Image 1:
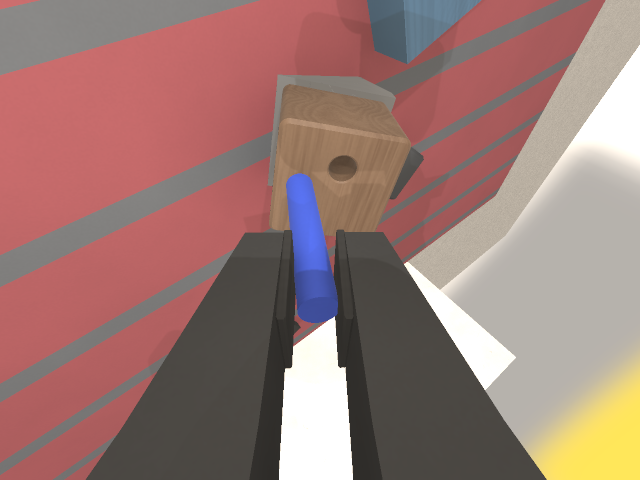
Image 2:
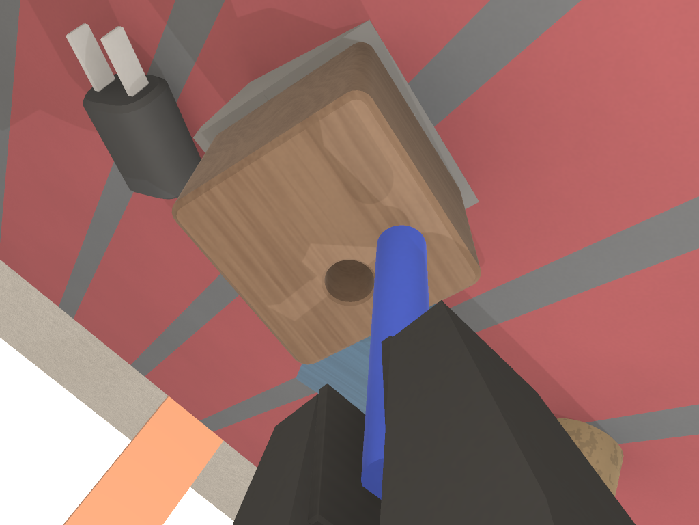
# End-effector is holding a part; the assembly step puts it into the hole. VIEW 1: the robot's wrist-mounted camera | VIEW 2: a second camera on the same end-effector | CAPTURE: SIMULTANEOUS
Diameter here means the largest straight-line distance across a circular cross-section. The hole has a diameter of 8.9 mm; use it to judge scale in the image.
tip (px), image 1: (299,185)
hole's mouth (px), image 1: (342,169)
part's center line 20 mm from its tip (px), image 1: (305,226)
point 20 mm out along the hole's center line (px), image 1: (352,207)
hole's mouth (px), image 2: (349,282)
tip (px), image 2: (401,246)
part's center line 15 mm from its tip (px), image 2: (400,303)
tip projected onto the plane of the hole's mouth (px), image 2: (400,230)
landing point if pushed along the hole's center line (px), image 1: (299,176)
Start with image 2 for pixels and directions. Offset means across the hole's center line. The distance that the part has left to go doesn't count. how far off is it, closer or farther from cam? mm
closer, 10.7 mm
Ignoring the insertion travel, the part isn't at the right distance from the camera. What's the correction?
Move it farther from the camera.
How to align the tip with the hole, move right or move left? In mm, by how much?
8.8 mm left
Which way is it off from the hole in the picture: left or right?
Right
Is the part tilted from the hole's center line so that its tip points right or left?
right
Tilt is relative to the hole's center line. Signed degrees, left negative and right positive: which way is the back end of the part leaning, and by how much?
-2°
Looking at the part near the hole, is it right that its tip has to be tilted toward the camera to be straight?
No
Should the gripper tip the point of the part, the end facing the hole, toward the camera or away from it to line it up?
Away from it
